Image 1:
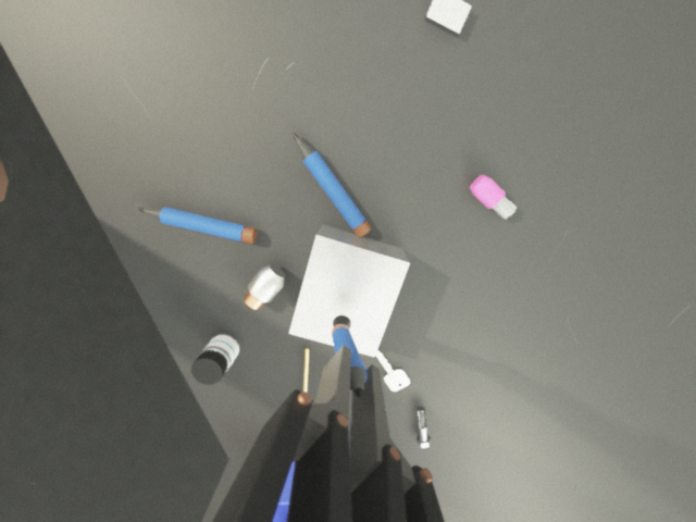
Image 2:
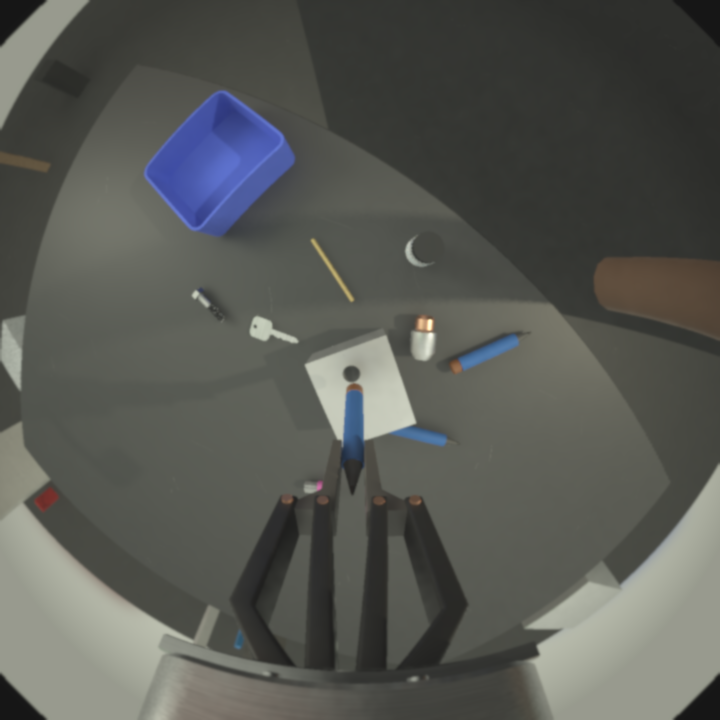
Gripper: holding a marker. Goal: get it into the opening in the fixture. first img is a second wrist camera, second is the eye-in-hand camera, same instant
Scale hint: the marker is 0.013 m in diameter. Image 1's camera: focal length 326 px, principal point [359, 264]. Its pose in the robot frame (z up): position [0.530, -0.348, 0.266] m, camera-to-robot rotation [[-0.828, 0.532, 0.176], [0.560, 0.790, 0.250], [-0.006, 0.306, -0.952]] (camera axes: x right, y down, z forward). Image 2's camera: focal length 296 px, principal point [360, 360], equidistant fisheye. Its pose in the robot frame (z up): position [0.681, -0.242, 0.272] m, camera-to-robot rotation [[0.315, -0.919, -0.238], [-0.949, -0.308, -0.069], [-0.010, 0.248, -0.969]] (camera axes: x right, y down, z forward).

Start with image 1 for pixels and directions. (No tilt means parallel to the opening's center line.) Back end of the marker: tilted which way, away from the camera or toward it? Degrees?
Toward the camera, 14°
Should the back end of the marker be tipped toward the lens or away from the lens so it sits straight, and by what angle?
Away from the lens, 14°
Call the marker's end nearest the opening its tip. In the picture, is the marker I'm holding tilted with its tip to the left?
Yes
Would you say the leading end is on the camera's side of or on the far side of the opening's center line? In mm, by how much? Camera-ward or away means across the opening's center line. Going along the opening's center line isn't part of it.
camera's side, 6 mm
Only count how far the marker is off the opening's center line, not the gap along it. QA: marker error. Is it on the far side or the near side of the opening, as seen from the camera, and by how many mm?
Near side, 6 mm
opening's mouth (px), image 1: [341, 323]
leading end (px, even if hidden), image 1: [340, 332]
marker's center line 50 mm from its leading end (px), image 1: [348, 359]
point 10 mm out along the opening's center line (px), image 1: [341, 330]
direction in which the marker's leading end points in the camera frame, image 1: [-0.15, -0.09, 0.99]
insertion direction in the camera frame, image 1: [0.01, -0.31, 0.95]
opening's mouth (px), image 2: [351, 374]
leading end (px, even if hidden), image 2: [354, 389]
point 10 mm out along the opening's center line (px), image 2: [350, 377]
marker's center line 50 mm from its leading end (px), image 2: [353, 436]
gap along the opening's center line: 24 mm
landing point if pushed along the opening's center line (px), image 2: [355, 379]
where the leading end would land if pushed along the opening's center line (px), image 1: [342, 316]
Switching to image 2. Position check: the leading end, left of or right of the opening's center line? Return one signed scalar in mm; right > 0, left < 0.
4
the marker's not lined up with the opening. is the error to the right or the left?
to the right
